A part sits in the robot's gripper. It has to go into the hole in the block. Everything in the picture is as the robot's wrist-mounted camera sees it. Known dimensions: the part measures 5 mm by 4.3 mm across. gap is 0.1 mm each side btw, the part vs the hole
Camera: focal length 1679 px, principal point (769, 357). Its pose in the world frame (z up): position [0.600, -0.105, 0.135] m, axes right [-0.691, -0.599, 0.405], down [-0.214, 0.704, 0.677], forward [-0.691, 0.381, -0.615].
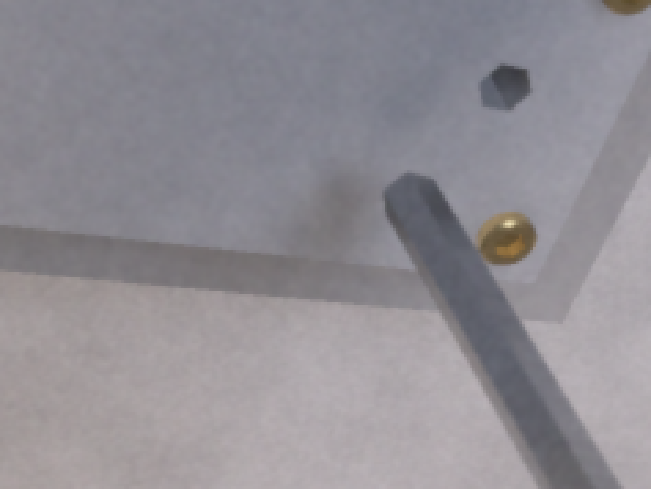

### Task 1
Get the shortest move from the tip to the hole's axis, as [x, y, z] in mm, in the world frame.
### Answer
[-8.4, -8.0, 0.0]

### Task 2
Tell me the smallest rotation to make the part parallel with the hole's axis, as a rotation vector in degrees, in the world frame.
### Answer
[-6, -1, 0]

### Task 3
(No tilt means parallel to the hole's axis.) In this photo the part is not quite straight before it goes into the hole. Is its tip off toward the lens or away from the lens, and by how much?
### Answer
Away from the lens, 5°

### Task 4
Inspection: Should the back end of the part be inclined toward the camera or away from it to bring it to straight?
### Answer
The back end should be inclined 5° away from the camera.

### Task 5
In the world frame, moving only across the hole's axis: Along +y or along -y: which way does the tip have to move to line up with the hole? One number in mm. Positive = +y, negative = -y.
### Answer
-8

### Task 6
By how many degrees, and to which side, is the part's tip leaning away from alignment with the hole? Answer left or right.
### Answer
4 degrees, left

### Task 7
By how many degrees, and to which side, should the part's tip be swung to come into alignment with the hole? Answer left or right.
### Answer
4 degrees, right

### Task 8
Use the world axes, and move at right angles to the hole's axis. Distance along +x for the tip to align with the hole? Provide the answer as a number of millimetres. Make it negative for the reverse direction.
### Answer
-8

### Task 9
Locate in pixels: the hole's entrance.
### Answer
(505, 88)

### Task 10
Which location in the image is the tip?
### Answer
(408, 194)

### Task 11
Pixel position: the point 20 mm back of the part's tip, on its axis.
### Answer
(490, 335)

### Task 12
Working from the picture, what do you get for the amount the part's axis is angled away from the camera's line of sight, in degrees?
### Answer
37

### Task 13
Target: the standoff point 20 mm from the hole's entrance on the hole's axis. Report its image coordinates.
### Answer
(581, 231)

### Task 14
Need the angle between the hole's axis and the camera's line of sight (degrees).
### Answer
40

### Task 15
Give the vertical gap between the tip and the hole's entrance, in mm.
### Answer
9

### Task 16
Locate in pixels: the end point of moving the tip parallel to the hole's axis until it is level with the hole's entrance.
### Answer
(378, 127)

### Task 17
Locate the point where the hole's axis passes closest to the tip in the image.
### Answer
(539, 152)
